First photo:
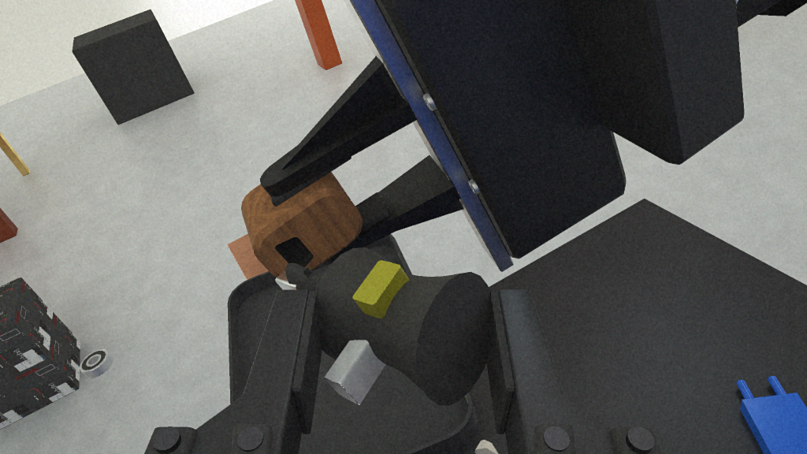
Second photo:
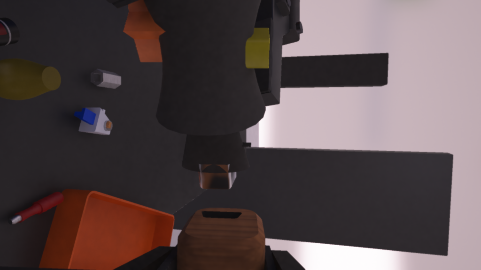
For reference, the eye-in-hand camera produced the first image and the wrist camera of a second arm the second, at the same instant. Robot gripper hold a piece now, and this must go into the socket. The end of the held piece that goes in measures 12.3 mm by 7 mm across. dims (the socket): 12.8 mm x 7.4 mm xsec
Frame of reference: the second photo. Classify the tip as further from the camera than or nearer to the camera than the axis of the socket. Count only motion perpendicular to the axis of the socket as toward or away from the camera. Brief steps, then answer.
The second photo: tip at [216, 182], socket at [221, 214]
The first photo: tip at [292, 283], socket at [295, 253]
Let g be the gap along the axis, d the offset away from the second photo's camera, and s the offset to the right in the second photo
s ≈ -1.7 mm
In the second photo it looks 10.2 mm out along the axis: 0.96 g + 0.27 d = 10.2
In the first photo it looks -4.3 mm across the axis (right is positive): -0.94 d - 0.34 s = -4.3
Solving: g = 9.2 mm, d = 5.2 mm
Answer: Further

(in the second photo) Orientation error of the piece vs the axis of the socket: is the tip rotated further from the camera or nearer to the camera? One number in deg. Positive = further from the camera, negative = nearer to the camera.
30

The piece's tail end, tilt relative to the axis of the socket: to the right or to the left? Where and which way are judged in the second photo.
Left

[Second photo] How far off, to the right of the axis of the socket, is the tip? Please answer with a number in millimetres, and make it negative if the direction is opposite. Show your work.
Tip at [216, 182], socket at [221, 214]
Gap along the axis ≈ 9.1 mm
Pushed straight in, it lands at [215, 210]
Its miss has a component of 5.3 px to the left
Scale that way ≈ 3.18 px/mm
Offset = 5.3 / 3.18 = 1.7 mm
Answer: -1.7

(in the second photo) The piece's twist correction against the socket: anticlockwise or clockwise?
The twist correction is anticlockwise.
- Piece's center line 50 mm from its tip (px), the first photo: [423, 327]
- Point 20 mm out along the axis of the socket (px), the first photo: [311, 290]
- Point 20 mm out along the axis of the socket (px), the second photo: [223, 149]
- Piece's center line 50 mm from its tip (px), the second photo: [205, 21]
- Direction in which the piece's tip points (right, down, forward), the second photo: [0.01, 0.85, 0.53]
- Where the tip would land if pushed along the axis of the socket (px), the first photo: [286, 267]
